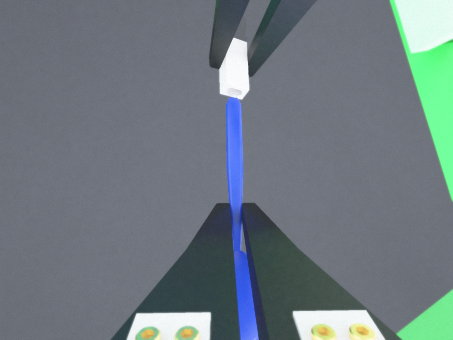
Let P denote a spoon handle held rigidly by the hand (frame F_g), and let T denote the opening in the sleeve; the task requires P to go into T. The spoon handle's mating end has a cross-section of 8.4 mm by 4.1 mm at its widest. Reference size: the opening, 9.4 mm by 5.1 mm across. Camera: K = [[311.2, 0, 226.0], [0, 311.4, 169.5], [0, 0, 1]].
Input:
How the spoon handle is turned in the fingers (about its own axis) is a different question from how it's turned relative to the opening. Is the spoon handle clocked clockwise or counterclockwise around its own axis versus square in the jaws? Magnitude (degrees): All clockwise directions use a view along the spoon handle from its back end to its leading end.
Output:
0 degrees
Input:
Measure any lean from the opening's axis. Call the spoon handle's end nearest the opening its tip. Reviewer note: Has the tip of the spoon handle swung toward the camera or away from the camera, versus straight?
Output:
The tip has swung 5° toward the camera.
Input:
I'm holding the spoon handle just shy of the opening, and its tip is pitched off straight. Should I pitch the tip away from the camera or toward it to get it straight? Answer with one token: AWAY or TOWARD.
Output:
AWAY
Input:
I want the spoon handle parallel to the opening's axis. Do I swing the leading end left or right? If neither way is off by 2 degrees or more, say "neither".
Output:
neither
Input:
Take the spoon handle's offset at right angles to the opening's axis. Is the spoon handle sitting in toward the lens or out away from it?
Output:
out
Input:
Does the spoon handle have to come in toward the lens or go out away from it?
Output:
in
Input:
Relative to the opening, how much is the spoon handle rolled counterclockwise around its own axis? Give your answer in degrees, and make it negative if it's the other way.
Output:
23
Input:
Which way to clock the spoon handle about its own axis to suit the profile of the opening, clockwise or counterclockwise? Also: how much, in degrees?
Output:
23 degrees clockwise
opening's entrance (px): (234, 91)
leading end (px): (233, 98)
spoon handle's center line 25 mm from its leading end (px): (234, 139)
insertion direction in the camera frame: [-0.01, -0.91, 0.42]
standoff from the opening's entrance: 3 mm
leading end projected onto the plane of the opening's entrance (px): (233, 93)
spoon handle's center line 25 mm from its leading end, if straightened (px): (234, 137)
